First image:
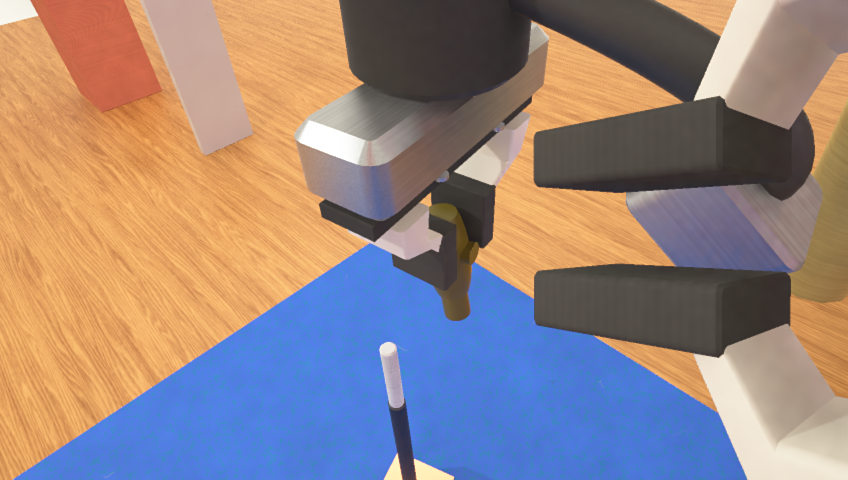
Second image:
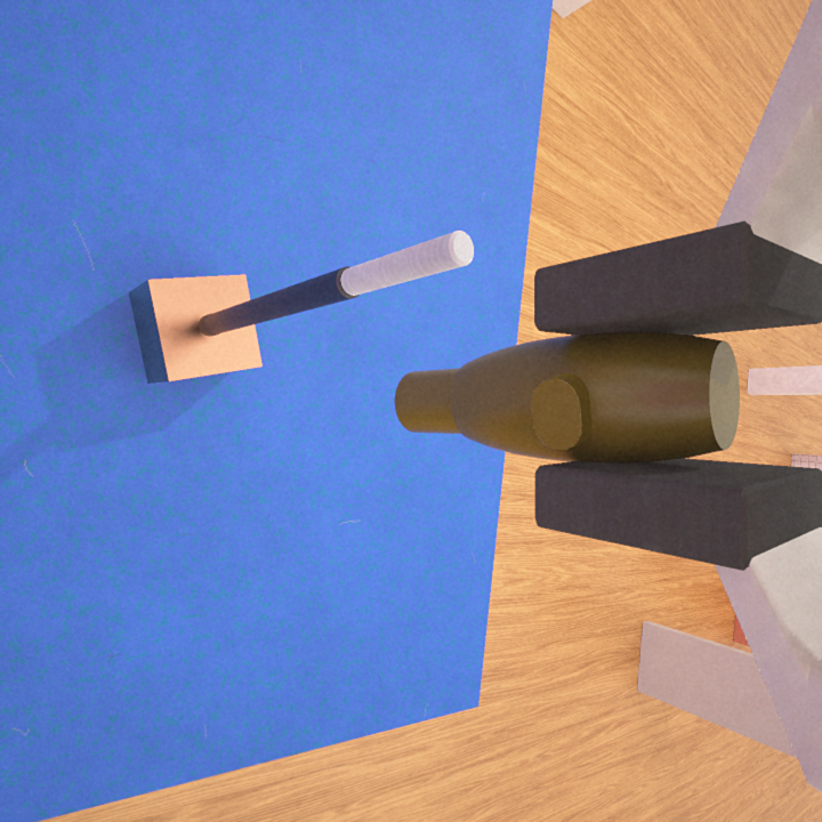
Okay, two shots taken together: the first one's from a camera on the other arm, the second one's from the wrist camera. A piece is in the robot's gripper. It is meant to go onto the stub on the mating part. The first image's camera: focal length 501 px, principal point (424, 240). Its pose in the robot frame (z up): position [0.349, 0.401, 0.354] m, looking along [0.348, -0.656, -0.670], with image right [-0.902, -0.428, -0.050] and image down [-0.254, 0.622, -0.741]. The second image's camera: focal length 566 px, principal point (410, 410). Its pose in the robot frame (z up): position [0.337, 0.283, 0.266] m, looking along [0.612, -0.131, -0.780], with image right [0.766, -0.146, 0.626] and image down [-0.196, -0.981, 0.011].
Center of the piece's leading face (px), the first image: (457, 311)
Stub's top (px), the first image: (387, 348)
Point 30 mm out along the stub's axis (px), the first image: (380, 300)
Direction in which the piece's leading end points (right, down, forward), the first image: [0.17, 0.78, 0.61]
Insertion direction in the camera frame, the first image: [0.05, 0.74, 0.67]
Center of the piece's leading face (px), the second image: (415, 402)
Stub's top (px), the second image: (463, 247)
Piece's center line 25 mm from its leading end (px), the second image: (530, 399)
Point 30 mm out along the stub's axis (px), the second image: (591, 208)
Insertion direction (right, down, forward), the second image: [-0.63, -0.01, 0.78]
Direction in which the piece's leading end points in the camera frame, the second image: [-0.73, 0.00, 0.68]
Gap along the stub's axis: 1 mm
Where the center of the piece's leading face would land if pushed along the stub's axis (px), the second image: (412, 402)
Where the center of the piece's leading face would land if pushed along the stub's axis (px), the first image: (457, 313)
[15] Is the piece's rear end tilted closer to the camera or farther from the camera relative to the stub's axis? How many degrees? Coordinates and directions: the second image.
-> 8° farther
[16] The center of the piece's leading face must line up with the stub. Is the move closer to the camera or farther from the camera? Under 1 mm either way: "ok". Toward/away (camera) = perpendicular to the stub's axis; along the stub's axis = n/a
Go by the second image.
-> Farther
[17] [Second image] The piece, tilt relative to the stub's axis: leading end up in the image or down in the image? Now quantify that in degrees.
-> 1° up
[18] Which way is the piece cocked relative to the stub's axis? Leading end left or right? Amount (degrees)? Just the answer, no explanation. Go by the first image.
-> 7° right
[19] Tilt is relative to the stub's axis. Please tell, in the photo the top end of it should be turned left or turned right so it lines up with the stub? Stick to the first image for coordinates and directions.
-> right
